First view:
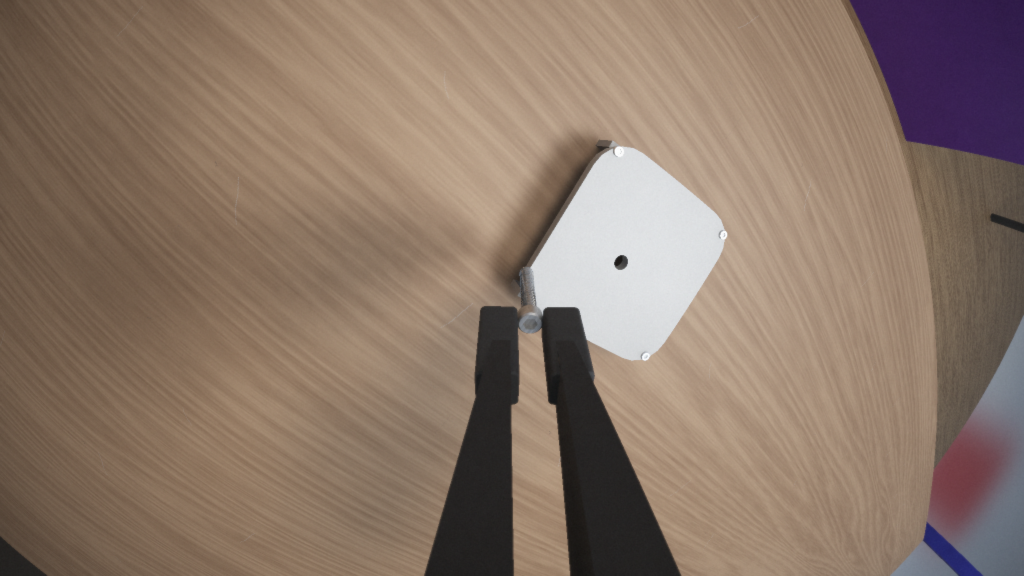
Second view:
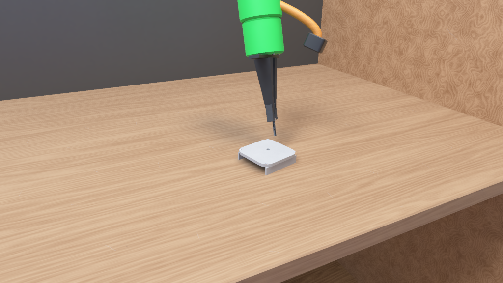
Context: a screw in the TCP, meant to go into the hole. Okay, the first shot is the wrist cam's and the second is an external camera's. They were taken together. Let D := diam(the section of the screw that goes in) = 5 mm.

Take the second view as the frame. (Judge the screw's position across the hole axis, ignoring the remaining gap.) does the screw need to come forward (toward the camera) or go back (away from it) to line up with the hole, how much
forward, 40 mm
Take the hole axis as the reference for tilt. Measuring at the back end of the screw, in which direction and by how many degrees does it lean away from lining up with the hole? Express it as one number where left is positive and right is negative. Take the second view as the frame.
+8°
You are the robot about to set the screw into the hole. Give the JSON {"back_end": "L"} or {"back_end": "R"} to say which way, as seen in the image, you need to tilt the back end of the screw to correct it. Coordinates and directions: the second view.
{"back_end": "R"}
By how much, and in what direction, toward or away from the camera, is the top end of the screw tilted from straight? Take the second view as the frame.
14° away from the camera
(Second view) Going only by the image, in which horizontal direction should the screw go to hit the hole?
Leftward
